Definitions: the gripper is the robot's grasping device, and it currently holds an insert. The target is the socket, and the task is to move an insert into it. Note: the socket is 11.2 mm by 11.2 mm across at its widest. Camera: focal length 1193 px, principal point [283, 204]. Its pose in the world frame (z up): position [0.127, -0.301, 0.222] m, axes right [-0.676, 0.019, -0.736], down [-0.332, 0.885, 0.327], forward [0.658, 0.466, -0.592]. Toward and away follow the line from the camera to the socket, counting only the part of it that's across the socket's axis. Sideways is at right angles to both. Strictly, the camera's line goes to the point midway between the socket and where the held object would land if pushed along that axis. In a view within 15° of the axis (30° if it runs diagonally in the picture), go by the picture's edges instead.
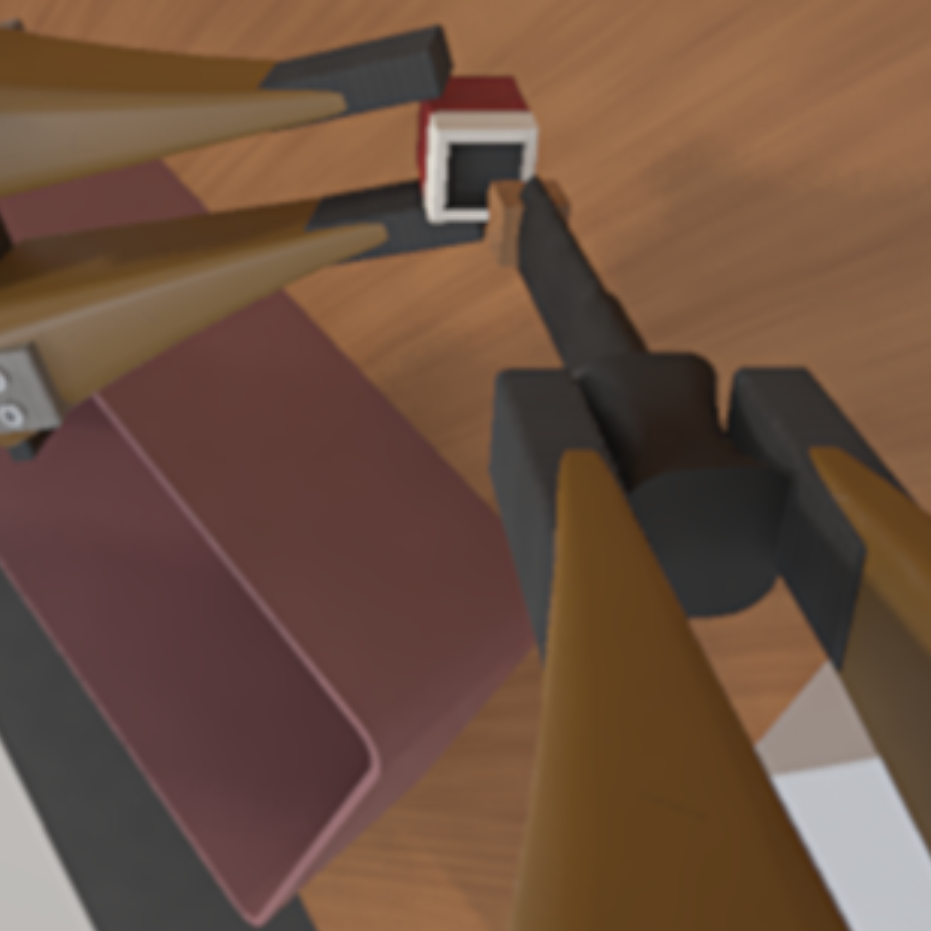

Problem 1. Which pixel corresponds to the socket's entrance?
[483, 176]
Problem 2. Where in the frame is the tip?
[519, 208]
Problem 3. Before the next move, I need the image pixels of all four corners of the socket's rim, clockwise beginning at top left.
[450, 144], [522, 143], [516, 208], [446, 208]
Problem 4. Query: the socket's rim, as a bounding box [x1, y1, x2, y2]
[446, 143, 522, 208]
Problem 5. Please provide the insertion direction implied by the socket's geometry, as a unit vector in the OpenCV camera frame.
[-0.01, -0.47, 0.88]
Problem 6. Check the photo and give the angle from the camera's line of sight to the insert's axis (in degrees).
32°
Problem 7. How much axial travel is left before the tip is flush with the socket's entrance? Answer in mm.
8.1 mm
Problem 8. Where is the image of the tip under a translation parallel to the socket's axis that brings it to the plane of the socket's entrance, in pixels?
[510, 184]
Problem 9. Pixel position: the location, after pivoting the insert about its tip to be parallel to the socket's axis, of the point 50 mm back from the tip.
[599, 414]
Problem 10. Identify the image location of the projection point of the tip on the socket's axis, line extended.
[492, 200]
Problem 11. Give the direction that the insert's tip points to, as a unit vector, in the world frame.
[0.78, 0.00, -0.62]
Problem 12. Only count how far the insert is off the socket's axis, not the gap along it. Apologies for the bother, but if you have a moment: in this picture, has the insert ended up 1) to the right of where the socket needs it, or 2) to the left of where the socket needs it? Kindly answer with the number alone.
1
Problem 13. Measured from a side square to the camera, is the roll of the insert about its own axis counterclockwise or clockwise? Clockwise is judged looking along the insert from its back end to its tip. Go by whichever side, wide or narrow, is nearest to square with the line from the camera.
Clockwise
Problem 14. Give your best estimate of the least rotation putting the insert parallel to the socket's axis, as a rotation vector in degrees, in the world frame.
[0, 4, 0]
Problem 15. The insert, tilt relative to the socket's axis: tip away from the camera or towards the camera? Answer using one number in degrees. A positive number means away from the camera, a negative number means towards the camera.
-2
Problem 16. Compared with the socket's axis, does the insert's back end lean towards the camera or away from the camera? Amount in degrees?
Away, 2°
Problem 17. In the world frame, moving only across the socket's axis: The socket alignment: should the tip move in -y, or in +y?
-y
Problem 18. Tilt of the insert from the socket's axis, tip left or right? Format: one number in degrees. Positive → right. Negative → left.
-4
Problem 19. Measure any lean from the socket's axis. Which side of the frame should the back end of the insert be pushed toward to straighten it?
Left
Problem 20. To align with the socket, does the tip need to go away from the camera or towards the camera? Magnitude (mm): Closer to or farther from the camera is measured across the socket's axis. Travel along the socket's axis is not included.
Towards, 2.8 mm
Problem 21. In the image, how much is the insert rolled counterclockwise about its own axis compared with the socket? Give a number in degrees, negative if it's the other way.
0
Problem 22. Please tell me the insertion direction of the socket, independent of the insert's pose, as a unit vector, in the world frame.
[0.74, 0.00, -0.67]
